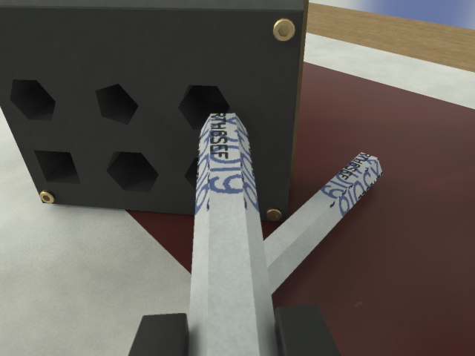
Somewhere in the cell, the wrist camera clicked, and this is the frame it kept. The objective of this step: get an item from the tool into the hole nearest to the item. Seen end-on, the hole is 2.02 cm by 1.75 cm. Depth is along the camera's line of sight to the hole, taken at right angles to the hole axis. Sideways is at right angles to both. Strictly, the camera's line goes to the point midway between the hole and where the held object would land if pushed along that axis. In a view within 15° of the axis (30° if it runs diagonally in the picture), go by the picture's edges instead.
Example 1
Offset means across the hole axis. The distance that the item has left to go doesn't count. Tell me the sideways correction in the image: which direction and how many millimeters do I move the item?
Left, 9.6 mm

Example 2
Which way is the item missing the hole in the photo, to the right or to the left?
It's missing it to the right.

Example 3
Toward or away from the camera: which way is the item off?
Away from the camera

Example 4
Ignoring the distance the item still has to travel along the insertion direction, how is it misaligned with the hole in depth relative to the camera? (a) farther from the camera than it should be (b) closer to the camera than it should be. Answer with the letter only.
a

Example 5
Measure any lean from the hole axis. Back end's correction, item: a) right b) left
b
